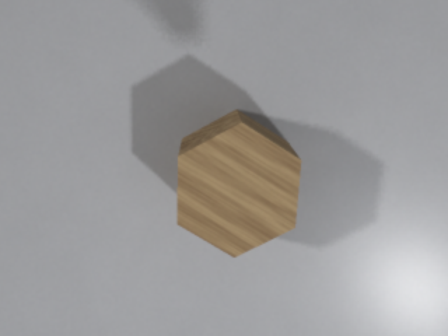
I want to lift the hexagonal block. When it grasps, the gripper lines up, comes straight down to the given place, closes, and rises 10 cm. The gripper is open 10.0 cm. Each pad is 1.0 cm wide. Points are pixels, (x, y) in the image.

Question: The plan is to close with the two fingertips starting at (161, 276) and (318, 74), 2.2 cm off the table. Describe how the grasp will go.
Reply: It's held firmly, and lifts cleanly.
